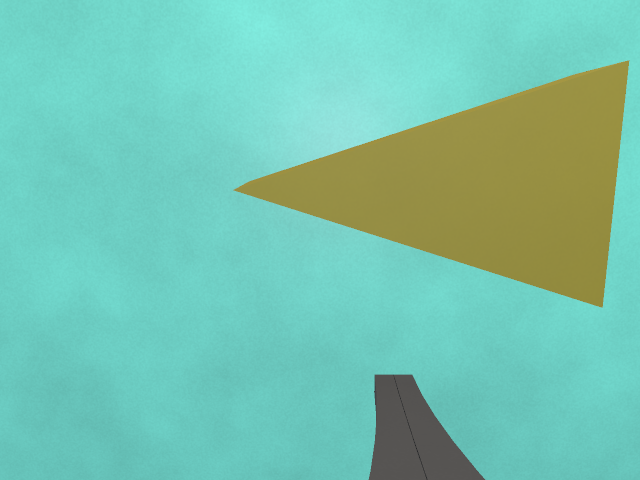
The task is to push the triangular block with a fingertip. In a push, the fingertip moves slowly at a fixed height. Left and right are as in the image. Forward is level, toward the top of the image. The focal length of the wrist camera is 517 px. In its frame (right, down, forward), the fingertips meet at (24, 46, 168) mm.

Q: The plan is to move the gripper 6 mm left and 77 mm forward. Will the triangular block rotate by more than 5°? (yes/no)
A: yes
